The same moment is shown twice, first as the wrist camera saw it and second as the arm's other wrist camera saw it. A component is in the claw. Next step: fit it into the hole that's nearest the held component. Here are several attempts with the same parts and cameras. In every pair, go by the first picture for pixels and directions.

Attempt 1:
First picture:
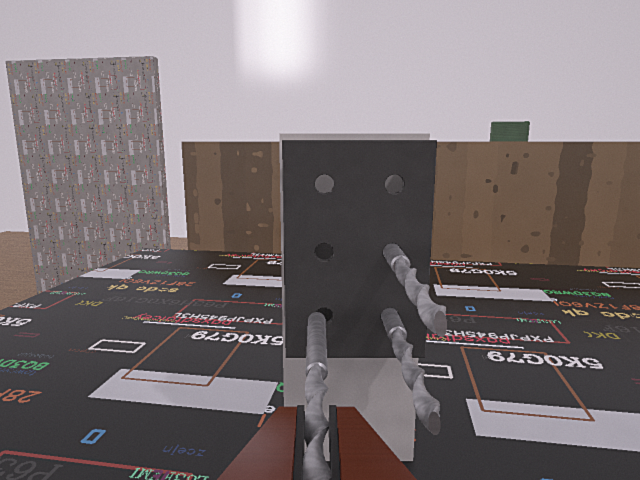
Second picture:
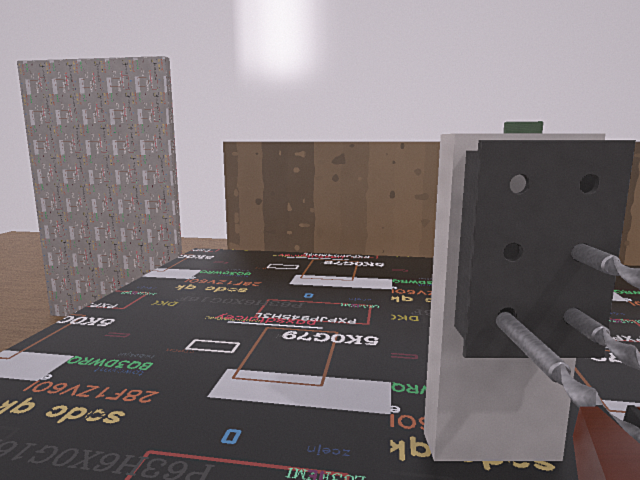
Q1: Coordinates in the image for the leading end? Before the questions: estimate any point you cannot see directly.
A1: (316, 319)
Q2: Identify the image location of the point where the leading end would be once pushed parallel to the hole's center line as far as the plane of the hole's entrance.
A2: (316, 315)
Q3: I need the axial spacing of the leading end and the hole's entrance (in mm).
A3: 3.4

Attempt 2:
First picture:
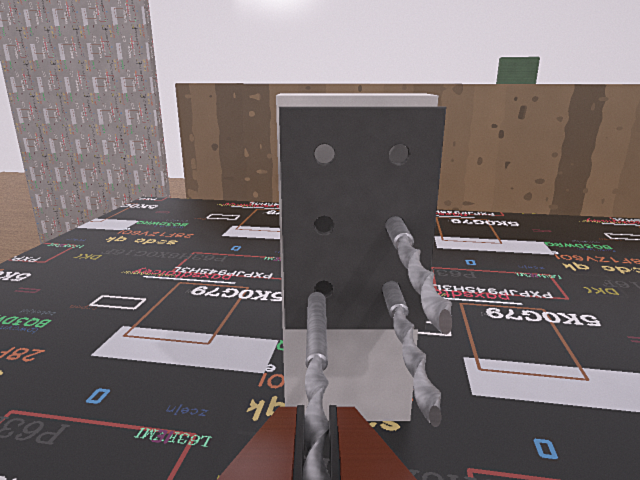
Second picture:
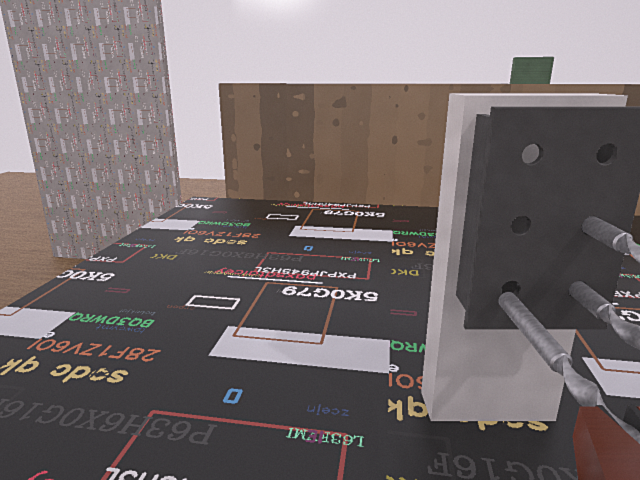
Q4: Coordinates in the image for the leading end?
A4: (316, 299)
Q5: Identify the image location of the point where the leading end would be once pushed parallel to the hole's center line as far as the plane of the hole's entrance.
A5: (316, 295)
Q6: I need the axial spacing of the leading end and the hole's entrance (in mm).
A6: 3.0

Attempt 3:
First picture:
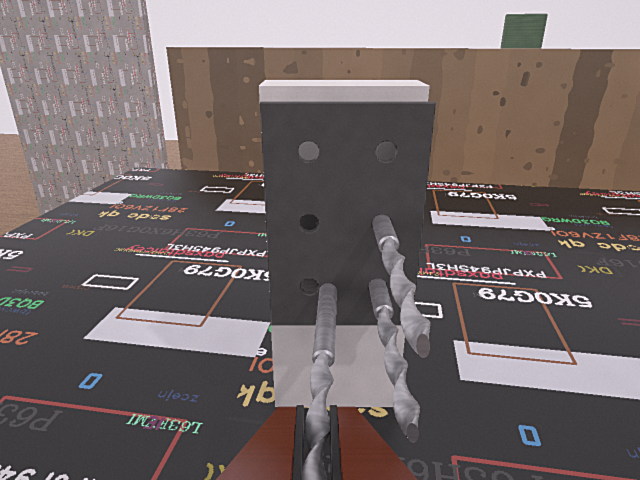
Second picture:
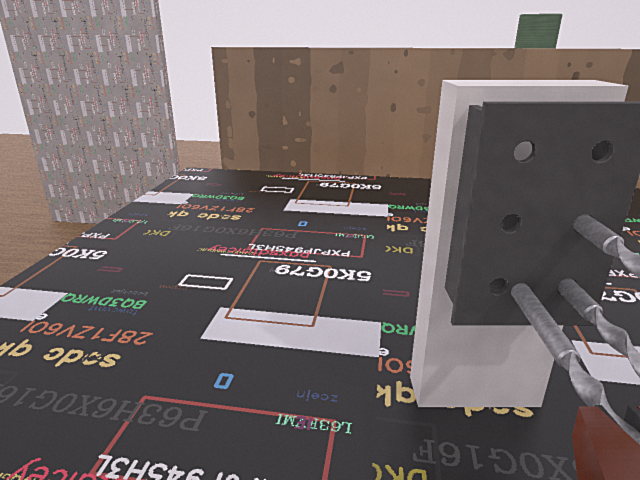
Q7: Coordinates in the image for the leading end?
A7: (328, 290)
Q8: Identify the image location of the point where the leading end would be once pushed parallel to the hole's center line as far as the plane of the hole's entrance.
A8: (328, 287)
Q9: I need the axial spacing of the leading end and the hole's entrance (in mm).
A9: 1.8

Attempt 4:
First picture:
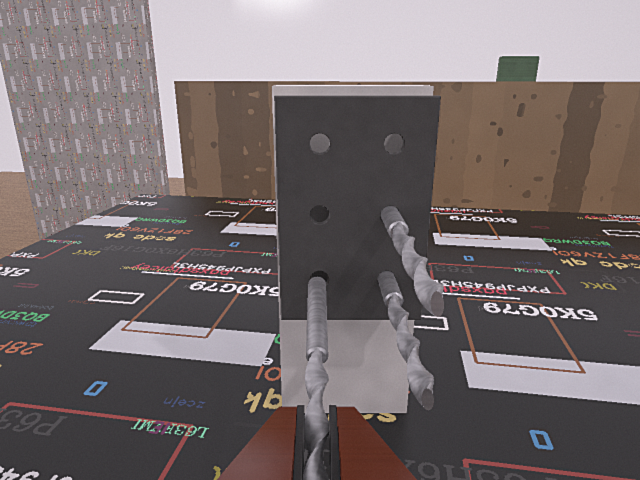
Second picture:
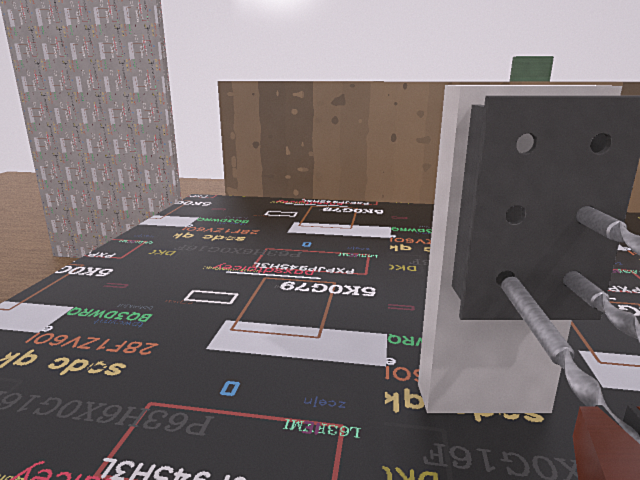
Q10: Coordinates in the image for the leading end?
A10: (317, 283)
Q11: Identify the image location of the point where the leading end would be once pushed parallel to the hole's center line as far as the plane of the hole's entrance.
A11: (317, 277)
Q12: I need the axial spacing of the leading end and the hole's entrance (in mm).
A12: 4.9
